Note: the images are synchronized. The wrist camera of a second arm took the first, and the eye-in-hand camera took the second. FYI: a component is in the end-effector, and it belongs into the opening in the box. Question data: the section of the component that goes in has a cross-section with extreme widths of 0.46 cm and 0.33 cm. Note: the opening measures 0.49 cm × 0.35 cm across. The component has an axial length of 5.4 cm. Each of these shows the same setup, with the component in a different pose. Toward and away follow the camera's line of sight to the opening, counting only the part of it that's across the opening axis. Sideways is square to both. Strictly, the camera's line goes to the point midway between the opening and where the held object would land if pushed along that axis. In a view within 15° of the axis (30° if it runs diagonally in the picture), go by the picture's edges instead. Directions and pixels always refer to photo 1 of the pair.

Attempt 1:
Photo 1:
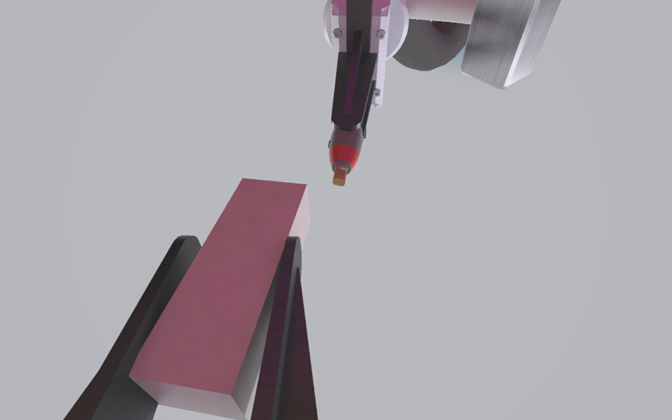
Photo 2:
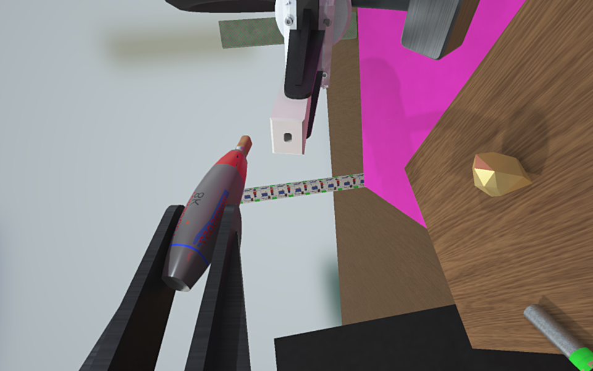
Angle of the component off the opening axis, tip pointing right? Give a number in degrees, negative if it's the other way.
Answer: 2
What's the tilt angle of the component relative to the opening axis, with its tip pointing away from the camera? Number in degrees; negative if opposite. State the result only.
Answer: -6
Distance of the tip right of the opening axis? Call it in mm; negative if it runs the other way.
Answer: 16
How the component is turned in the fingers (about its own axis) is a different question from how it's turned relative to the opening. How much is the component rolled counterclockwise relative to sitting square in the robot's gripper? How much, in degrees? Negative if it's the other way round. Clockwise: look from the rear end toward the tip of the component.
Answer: 10
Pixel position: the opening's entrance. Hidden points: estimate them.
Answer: x=279, y=198
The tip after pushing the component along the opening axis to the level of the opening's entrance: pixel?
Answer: x=326, y=229
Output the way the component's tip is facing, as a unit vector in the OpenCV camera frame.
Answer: [-0.11, 0.62, -0.78]

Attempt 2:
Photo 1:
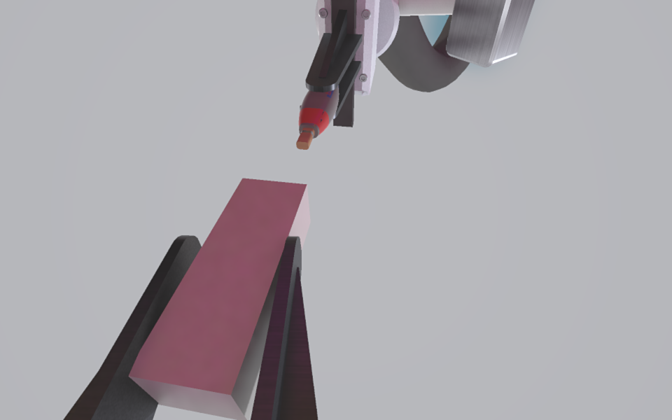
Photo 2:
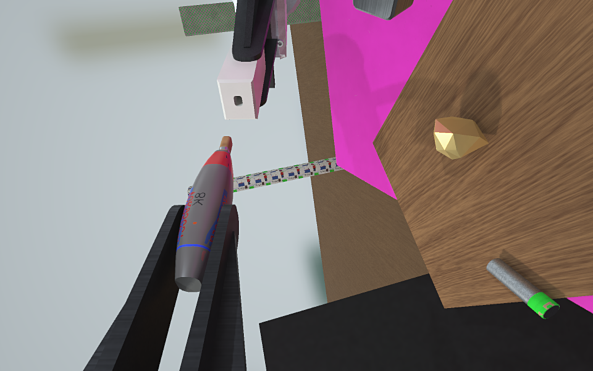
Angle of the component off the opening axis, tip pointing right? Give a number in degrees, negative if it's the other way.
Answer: 0
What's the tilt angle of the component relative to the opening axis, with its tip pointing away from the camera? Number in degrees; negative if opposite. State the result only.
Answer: 0
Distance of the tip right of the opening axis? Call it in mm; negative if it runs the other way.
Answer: 0
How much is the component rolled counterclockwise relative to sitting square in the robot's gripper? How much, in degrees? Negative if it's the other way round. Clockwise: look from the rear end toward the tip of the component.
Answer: 0
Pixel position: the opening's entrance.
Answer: x=279, y=198
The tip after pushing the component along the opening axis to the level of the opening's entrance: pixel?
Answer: x=279, y=198
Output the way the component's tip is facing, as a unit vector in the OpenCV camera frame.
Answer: [-0.16, 0.68, -0.71]
